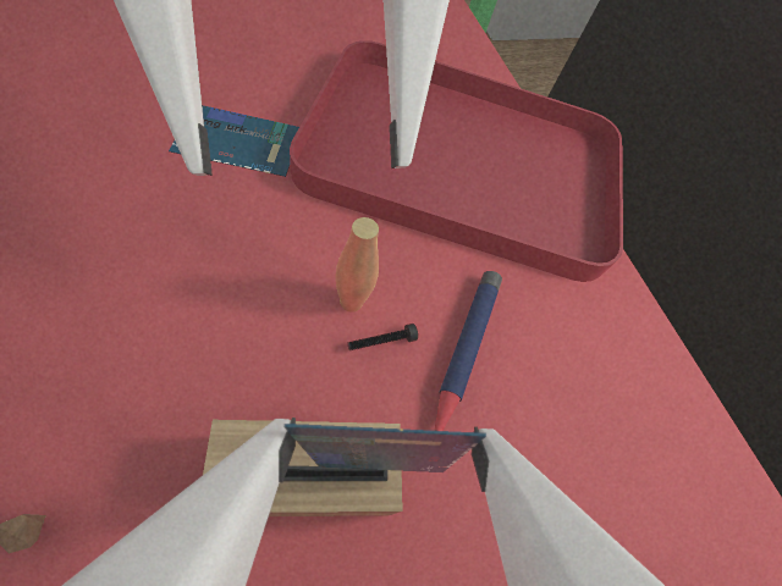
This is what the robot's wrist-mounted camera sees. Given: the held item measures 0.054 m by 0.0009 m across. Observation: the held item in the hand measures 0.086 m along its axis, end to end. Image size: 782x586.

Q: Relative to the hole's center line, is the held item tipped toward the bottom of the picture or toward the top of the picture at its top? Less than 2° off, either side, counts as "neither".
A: neither
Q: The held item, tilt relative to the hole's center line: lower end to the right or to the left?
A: Right
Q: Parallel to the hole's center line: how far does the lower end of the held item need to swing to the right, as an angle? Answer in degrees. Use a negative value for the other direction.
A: -7.5
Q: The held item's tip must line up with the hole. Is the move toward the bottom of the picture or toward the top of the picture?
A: Down
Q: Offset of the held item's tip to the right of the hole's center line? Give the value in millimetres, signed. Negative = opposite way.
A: 24.7
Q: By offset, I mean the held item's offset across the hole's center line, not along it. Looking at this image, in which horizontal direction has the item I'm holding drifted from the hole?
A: To the right.
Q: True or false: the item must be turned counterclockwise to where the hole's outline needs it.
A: True
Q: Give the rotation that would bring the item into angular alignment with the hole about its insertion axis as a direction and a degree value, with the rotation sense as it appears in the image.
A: anticlockwise 3.1 deg
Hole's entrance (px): (323, 473)
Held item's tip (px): (381, 468)
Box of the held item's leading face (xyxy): [322, 464, 439, 472]
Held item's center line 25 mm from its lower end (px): (382, 461)
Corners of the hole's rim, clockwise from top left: (260, 470), (383, 471), (383, 476), (260, 475)
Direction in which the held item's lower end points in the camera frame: [-0.03, 0.47, 0.88]
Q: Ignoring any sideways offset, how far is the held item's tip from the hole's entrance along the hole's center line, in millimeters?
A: Can't tell exactly from nearly end-on: probably 5 to 28 mm. A look from the side would settle it.
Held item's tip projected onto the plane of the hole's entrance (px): (377, 472)
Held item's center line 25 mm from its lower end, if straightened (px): (390, 459)
